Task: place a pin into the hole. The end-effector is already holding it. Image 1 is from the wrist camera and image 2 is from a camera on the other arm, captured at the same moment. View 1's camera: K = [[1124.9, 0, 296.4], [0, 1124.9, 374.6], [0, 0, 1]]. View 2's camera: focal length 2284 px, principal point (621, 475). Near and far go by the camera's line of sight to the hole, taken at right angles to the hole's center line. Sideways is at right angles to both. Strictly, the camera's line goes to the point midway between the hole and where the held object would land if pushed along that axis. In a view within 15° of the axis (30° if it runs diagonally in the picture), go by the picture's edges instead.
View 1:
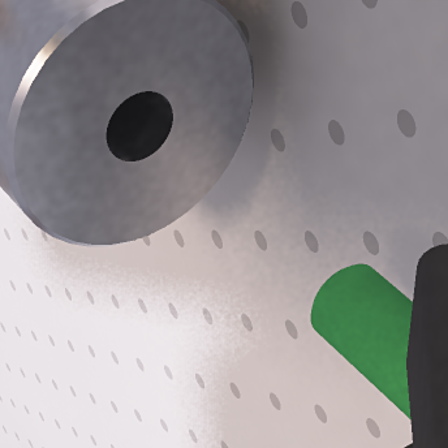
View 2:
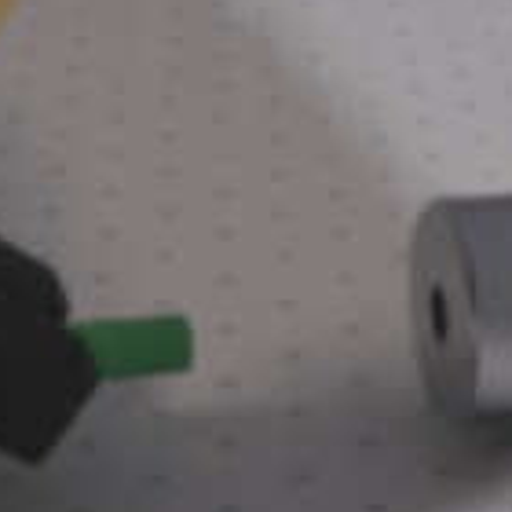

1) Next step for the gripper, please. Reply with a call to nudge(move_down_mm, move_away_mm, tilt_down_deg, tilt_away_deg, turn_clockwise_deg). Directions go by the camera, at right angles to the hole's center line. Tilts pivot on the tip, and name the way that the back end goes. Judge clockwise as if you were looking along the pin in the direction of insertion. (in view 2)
nudge(-0.5, -0.2, 0, 0, 0)
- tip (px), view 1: (339, 295)
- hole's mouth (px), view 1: (140, 127)
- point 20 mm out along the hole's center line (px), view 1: (328, 296)
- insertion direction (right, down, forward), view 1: [-0.60, -0.59, 0.54]
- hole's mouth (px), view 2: (439, 313)
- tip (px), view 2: (189, 342)
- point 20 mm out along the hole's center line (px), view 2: (192, 336)
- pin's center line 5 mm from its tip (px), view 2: (124, 348)
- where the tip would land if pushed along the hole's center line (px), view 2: (438, 319)
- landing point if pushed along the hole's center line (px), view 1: (147, 124)
